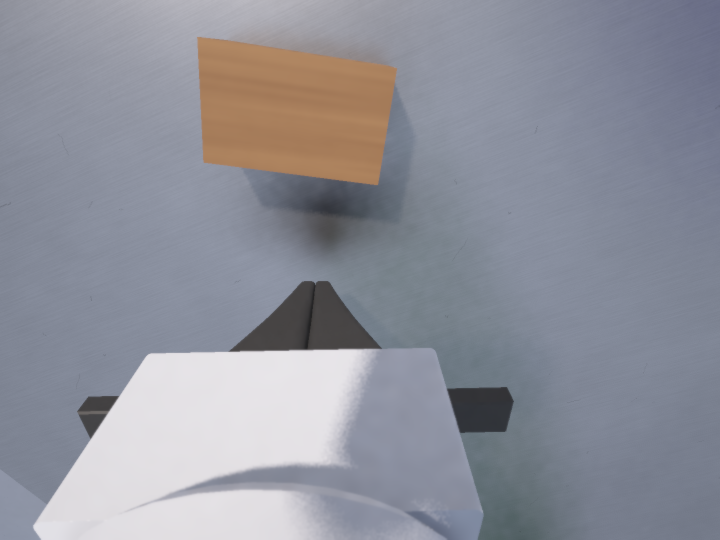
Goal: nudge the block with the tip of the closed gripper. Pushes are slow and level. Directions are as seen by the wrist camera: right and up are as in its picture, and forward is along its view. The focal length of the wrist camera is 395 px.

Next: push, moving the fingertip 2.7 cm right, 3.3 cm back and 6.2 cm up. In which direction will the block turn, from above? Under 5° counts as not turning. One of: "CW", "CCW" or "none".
CCW
